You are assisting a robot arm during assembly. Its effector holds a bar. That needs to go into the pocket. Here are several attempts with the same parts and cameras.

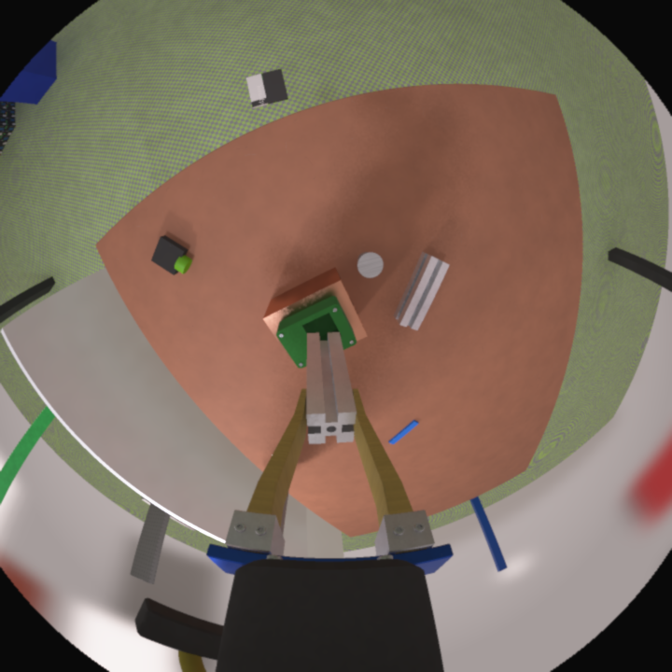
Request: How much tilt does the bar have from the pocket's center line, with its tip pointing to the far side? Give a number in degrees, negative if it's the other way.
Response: 0
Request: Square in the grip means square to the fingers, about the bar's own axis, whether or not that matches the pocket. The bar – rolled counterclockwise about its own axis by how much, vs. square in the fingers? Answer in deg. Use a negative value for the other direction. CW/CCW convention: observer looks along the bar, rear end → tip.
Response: 0
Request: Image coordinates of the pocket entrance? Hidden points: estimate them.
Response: (322, 331)
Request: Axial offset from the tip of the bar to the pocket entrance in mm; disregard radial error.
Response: 27 mm

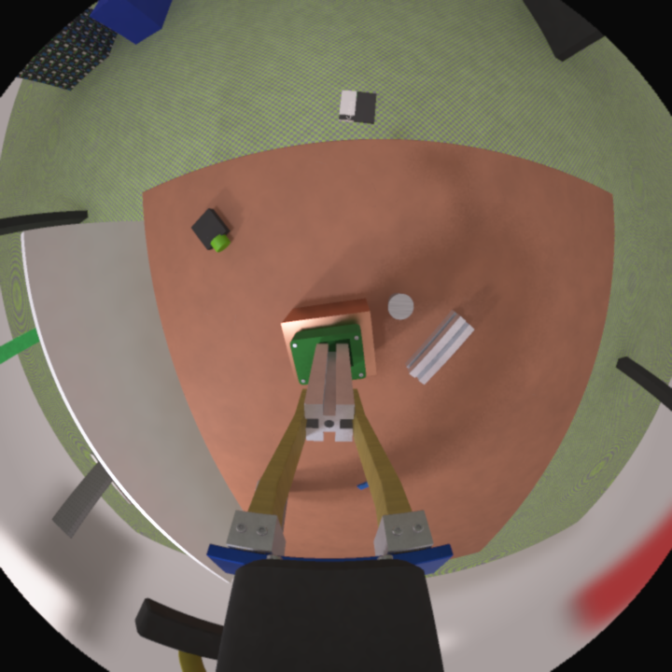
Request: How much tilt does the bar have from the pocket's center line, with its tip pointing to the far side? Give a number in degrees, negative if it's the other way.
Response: 3
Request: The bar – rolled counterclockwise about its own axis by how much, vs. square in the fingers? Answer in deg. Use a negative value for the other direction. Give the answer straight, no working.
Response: 0
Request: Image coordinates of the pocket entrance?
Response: (336, 354)
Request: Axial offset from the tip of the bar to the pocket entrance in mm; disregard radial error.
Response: 9 mm

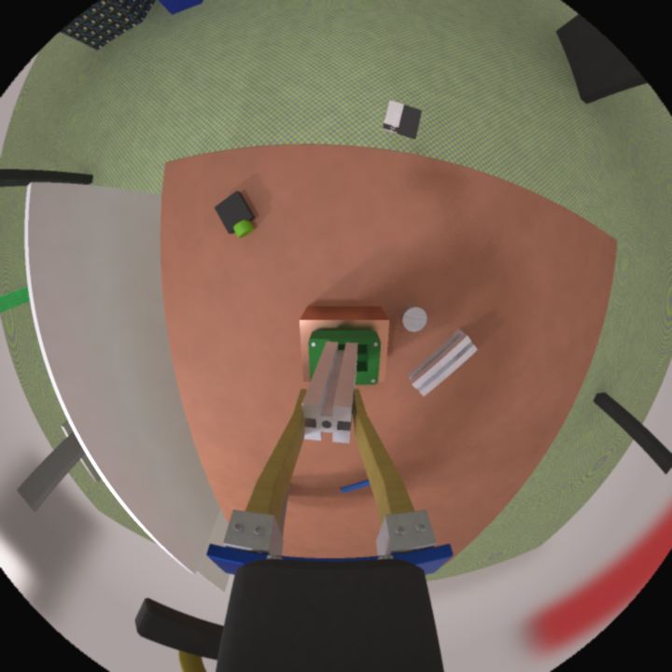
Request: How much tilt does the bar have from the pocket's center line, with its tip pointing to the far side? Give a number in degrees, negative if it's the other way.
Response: 1
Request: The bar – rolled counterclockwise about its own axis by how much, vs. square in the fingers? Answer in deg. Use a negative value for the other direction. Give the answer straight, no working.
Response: 0
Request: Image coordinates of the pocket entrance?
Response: (353, 358)
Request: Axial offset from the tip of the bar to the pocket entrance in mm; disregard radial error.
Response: 10 mm

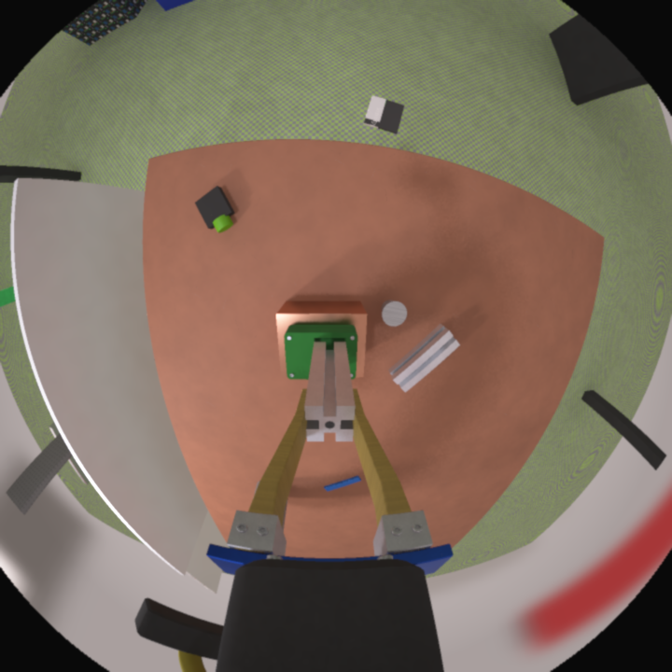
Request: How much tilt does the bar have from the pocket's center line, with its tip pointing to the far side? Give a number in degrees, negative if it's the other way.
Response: 0
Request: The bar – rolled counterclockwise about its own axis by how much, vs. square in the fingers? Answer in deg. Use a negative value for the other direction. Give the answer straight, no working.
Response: 0
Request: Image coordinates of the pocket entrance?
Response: (329, 352)
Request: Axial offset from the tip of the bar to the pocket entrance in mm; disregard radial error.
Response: 9 mm

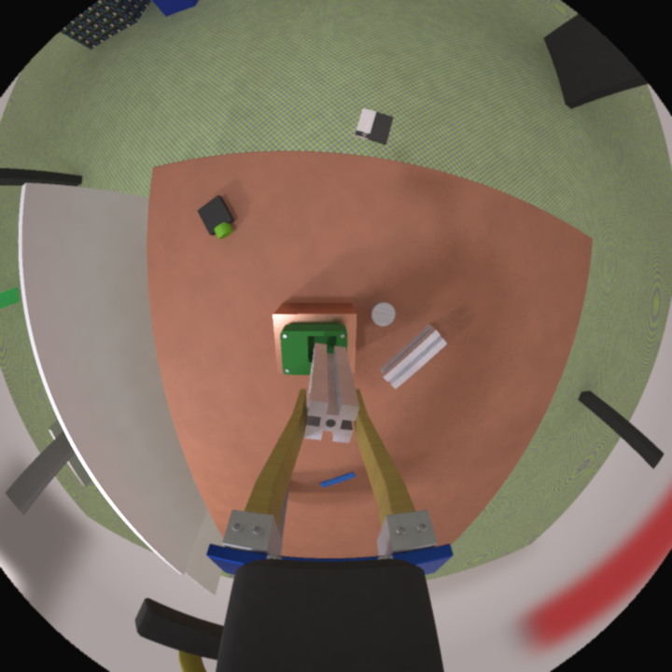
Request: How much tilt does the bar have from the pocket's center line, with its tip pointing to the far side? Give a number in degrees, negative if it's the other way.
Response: 2
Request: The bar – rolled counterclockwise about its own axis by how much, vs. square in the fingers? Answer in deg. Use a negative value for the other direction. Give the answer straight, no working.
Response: -10
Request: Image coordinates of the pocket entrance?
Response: (322, 349)
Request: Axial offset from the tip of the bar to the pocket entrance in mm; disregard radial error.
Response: Can't tell exactly at this size: roughly 12 to 41 mm. A closer look would settle it.

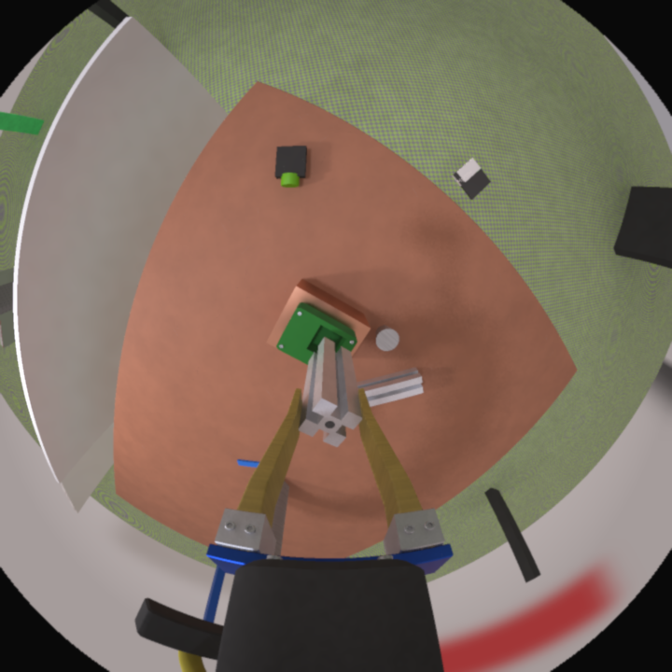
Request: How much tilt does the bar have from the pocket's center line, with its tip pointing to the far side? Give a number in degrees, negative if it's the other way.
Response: 0
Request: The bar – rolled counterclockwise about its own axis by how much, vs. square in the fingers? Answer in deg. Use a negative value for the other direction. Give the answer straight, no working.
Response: -32
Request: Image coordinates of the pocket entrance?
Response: (326, 344)
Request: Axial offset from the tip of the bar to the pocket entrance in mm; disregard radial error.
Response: Can't tell exactly at this size: roughly 7 to 34 mm. A closer look would settle it.

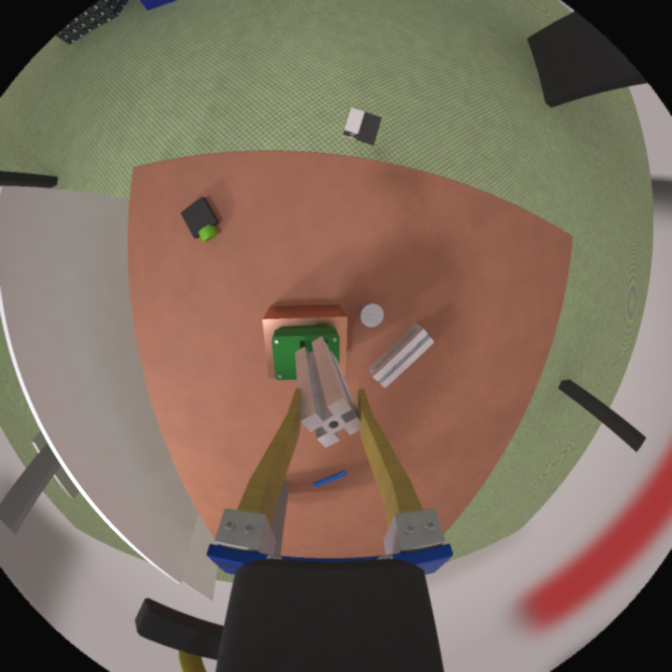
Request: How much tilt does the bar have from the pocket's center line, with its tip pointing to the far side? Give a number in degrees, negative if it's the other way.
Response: 0
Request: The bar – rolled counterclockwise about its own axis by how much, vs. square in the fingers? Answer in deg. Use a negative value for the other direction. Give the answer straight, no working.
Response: 30
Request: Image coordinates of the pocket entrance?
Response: (314, 353)
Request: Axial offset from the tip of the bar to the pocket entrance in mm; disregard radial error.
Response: Can't tell exactly at this size: roughly 10 to 39 mm. A closer look would settle it.

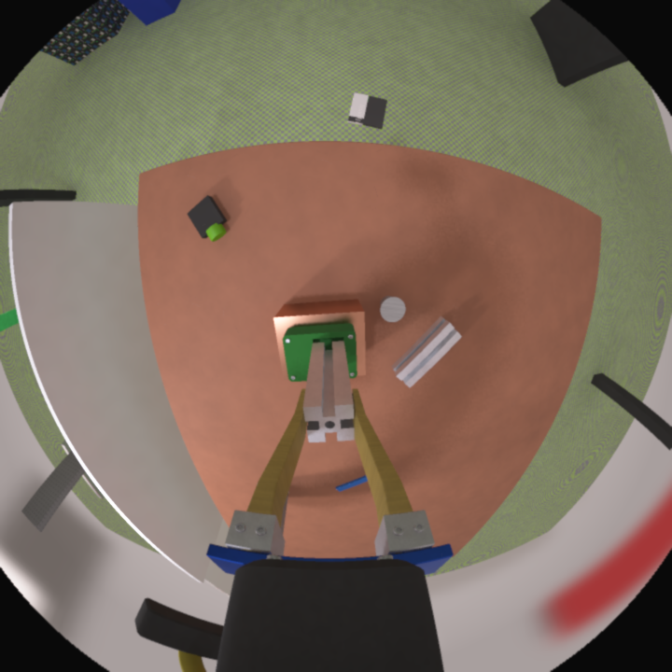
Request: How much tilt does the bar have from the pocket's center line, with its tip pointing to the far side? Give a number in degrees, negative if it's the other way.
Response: 0
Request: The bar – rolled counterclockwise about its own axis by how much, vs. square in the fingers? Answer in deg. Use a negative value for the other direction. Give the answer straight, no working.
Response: 4
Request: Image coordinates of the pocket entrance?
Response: (329, 352)
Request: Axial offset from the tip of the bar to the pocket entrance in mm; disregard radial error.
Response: 8 mm
